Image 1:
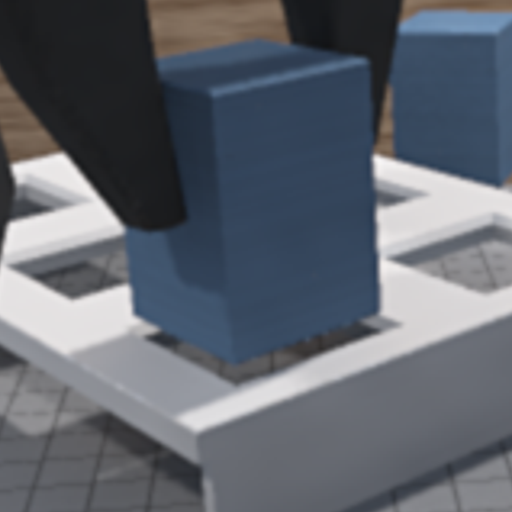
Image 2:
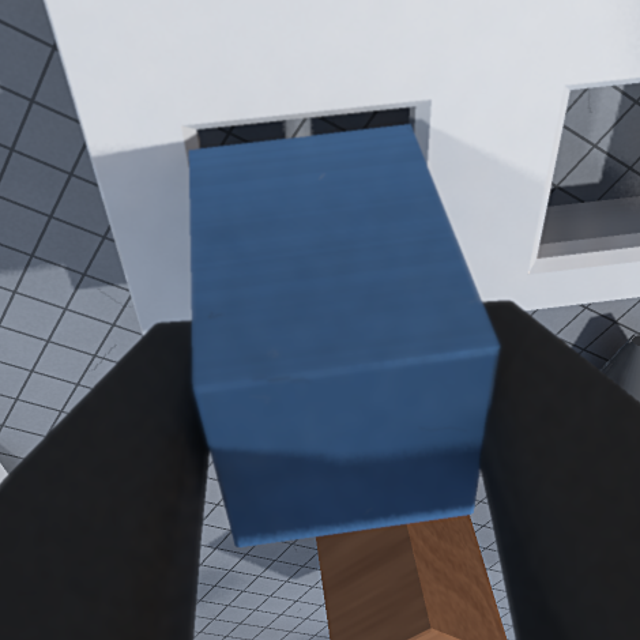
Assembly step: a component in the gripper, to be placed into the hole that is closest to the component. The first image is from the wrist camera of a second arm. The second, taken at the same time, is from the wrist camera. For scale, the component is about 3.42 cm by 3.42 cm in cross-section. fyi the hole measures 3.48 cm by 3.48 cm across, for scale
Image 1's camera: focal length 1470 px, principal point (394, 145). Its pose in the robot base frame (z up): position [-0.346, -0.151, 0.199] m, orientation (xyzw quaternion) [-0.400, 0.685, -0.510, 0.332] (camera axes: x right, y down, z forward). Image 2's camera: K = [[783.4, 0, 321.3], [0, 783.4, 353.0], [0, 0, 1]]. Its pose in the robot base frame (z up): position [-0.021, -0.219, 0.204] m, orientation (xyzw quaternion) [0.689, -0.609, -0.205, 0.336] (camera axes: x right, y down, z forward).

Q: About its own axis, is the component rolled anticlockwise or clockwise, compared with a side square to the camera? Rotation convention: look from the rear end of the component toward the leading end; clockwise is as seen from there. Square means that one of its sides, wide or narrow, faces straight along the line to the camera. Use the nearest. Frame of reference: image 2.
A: Clockwise
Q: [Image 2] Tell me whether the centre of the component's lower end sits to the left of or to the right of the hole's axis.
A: Left
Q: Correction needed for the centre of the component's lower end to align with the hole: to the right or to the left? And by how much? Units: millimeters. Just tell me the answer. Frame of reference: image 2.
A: Right, 1 mm
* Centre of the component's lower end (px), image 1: (256, 316)
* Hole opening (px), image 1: (263, 326)
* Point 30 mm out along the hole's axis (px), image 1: (252, 176)
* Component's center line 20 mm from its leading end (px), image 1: (248, 216)
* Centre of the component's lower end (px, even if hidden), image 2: (307, 225)
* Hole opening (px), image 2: (313, 215)
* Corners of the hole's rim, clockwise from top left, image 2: (196, 136), (418, 112), (410, 280), (225, 302)
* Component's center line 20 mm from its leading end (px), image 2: (322, 304)
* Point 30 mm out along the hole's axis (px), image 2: (338, 338)
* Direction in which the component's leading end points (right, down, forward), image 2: [-0.13, -0.71, 0.69]
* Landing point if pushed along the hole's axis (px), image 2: (306, 216)
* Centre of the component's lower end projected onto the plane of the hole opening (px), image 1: (257, 328)
